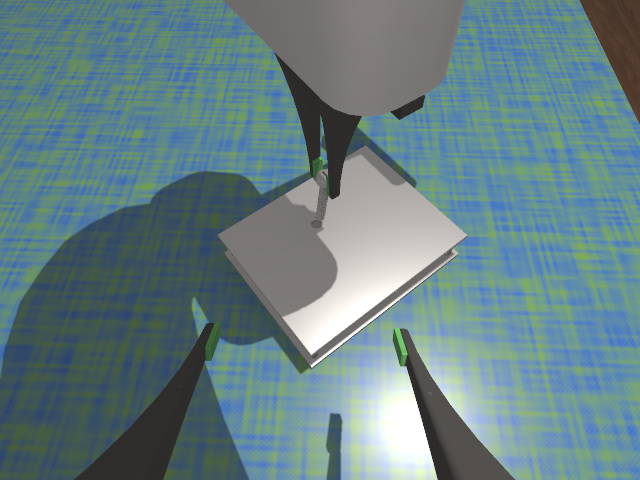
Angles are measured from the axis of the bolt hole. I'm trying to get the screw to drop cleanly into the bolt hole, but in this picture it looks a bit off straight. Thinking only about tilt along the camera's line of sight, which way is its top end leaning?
Away from the camera

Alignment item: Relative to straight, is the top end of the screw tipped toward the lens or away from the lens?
The top end is tipped 5° away from the lens.

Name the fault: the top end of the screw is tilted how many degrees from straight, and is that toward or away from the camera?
5 degrees away from the camera

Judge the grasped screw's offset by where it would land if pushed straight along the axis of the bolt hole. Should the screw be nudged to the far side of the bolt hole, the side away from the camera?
No

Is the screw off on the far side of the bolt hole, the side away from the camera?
Yes

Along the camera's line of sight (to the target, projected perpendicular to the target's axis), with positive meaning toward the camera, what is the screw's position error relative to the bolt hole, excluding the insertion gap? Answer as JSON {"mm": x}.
{"mm": -1.1}

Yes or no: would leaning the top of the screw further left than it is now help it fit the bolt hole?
yes

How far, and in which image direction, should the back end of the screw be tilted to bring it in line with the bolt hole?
6° to the left

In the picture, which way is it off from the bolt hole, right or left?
right
